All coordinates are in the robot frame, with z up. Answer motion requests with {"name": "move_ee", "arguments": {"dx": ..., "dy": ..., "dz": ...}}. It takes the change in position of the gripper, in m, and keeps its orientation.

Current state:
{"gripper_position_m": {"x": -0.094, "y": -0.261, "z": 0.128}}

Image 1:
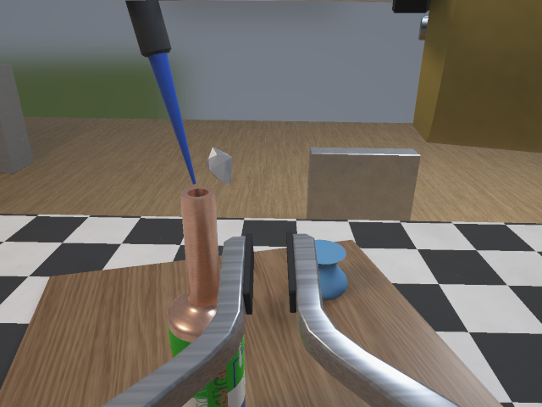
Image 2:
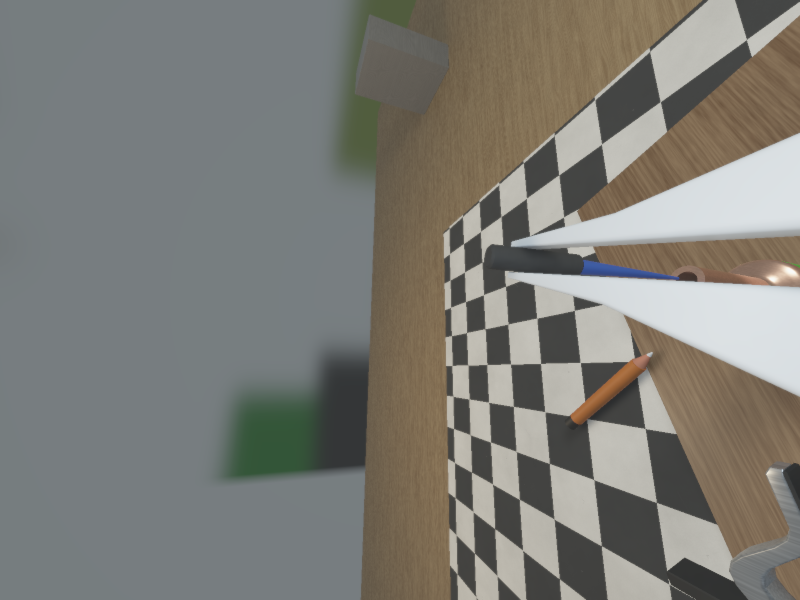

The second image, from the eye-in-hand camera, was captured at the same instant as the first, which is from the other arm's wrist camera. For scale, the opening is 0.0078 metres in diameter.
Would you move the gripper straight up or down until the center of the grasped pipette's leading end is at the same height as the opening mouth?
{"name": "move_ee", "arguments": {"dx": 0.000, "dy": 0.000, "dz": -0.003}}
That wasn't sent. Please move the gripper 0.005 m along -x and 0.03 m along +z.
{"name": "move_ee", "arguments": {"dx": -0.005, "dy": 0.000, "dz": 0.030}}
